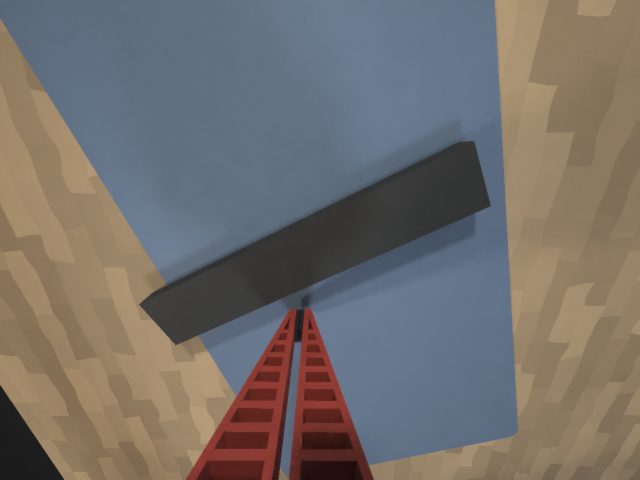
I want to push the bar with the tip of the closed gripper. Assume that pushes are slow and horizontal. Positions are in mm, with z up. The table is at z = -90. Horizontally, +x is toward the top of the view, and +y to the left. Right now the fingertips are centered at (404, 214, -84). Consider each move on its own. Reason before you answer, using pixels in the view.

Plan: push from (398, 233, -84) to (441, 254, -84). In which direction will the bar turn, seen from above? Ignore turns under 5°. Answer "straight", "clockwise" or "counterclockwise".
Center of mass: (302, 254)
Path: (273, 323) to (231, 264)
Looking along the push, its line passes 41 mm left of the center of mass.
Pushing on the left turns it clockwise.
Answer: clockwise

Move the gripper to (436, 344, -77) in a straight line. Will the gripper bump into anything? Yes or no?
Path of the gripper's tip: (300, 315) to (68, 278)
Height above the table: 6 mm to 13 mm
After 19 mm, a finger hits the bar at (254, 310).
Answer: Yes

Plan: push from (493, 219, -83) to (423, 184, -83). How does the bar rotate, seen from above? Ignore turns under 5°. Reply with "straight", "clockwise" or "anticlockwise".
Center of mass: (302, 254)
Path: (287, 174) to (349, 291)
Looking along the push, its line passes 14 mm left of the center of mass.
Pushing on the left turns it clockwise.
Answer: clockwise

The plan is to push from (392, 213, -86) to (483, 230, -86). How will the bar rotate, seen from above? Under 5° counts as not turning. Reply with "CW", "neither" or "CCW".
Center of mass: (302, 254)
Path: (303, 330) to (266, 191)
Looking along the push, its line passes 12 mm left of the center of mass.
Pushing on the left turns it clockwise.
Answer: CW

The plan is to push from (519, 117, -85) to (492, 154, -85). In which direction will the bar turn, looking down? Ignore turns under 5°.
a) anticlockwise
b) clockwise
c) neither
Center of mass: (302, 254)
Path: (496, 118) to (412, 174)
Looking along the push, its line passes 2 mm right of the center of mass.
That leaves almost no lever to turn it.
Answer: c
